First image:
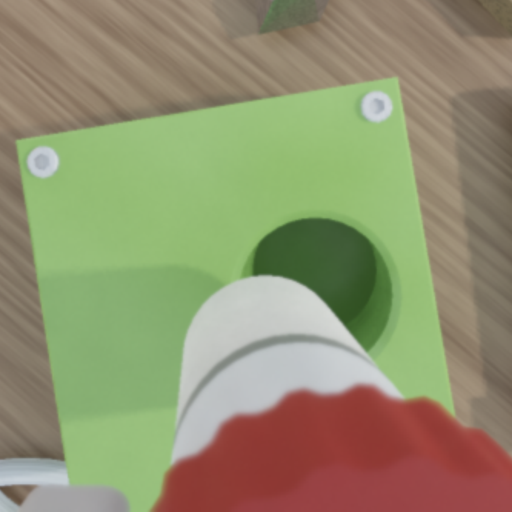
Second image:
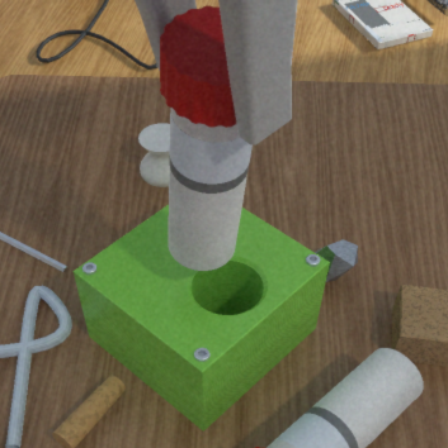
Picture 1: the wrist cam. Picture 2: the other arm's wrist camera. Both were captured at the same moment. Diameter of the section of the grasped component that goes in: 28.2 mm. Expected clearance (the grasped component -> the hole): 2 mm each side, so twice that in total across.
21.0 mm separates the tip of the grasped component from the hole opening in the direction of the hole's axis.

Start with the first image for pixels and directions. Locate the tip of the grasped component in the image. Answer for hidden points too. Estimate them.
(263, 354)

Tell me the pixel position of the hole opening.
(315, 296)

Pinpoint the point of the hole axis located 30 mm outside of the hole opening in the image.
(316, 325)

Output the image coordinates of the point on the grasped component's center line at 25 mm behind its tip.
(276, 397)

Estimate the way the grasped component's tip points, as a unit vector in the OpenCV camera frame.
[-0.14, 0.01, 0.99]

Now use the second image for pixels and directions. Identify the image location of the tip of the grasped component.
(201, 244)

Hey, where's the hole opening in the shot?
(227, 284)

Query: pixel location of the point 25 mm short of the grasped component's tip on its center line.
(205, 203)

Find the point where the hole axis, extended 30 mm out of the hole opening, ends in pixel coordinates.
(229, 234)

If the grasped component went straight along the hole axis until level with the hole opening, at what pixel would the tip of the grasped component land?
(202, 278)

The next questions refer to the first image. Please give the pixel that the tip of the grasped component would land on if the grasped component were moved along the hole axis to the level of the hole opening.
(269, 329)

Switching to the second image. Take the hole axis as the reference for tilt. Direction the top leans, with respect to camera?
Toward the camera.

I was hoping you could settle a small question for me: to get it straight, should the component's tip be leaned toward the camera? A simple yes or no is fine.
Yes

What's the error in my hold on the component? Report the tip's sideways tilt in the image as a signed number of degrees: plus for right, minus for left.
-4°

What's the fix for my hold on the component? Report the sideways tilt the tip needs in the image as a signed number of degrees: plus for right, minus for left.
4°

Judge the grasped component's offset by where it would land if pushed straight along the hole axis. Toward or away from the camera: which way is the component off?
Away from the camera

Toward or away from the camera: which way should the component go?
Toward the camera

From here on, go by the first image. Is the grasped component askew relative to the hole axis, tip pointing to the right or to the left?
left
